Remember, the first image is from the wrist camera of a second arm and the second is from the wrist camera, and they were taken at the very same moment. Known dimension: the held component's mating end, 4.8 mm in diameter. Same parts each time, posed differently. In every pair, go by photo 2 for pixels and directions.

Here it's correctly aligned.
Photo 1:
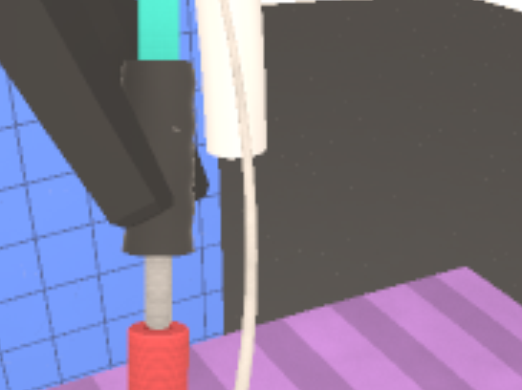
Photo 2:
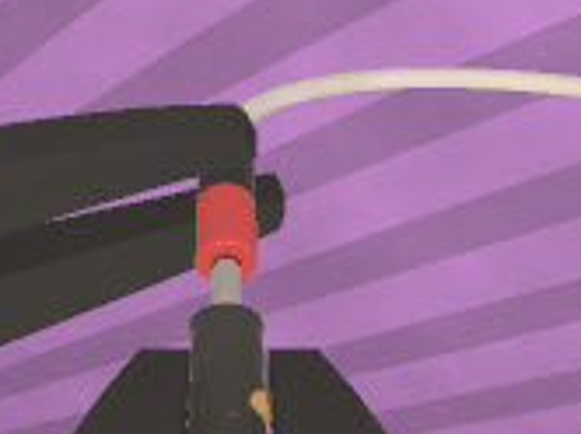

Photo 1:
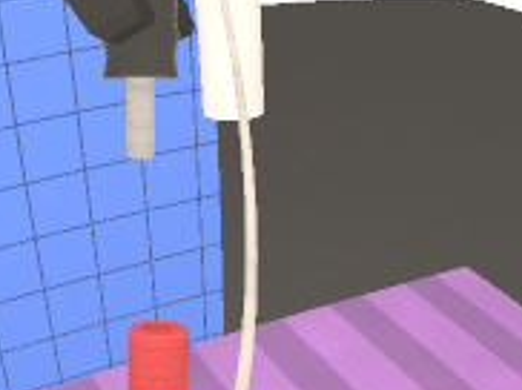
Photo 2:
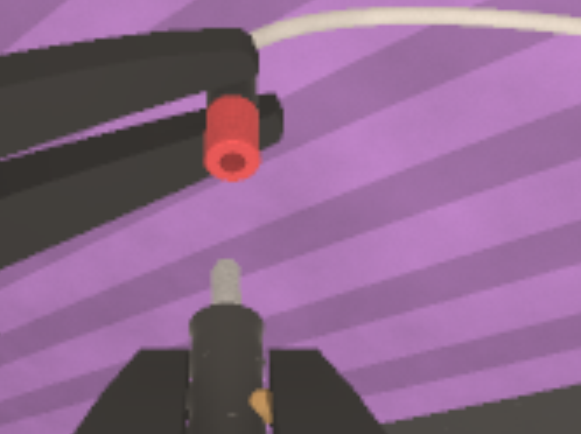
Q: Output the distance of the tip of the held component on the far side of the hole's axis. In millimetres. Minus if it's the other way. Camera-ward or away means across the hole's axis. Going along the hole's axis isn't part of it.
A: -2.6
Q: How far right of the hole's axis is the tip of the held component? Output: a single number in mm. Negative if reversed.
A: -1.3
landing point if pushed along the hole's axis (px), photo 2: [226, 152]
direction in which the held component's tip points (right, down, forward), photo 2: [-0.01, -0.81, 0.59]

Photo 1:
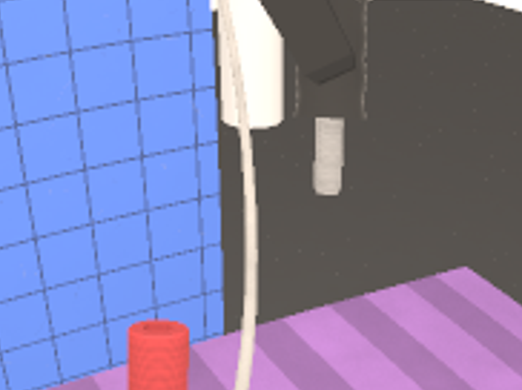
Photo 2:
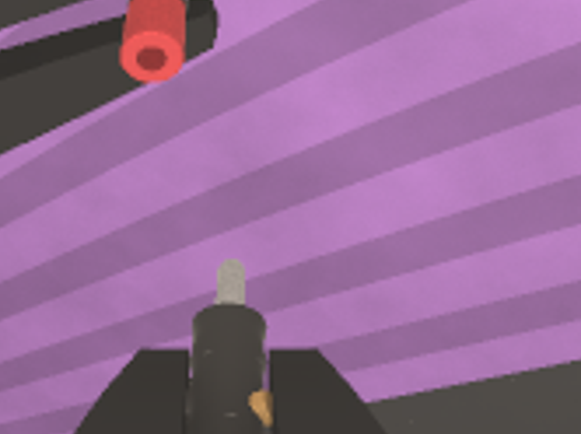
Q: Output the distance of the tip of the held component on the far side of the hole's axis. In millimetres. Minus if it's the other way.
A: +25.9
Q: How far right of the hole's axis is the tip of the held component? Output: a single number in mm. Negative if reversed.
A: +15.1
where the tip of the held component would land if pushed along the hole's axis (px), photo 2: [231, 172]
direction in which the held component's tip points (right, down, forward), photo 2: [0.02, -0.80, 0.60]

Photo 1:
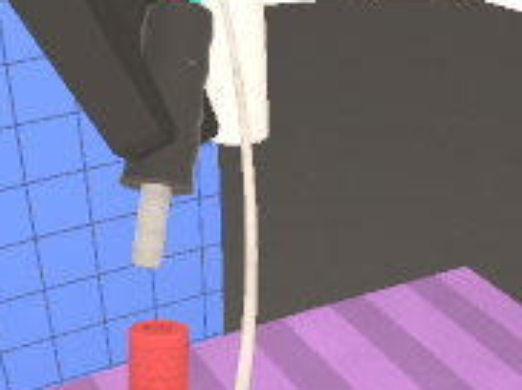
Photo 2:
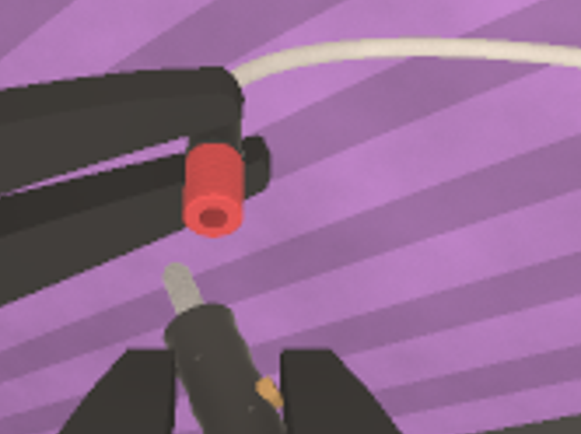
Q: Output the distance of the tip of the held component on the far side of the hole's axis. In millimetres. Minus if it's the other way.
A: +0.6
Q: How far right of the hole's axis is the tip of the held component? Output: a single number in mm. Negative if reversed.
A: -6.7
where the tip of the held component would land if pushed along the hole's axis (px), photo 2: [176, 219]
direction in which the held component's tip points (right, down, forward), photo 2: [-0.35, -0.77, 0.54]
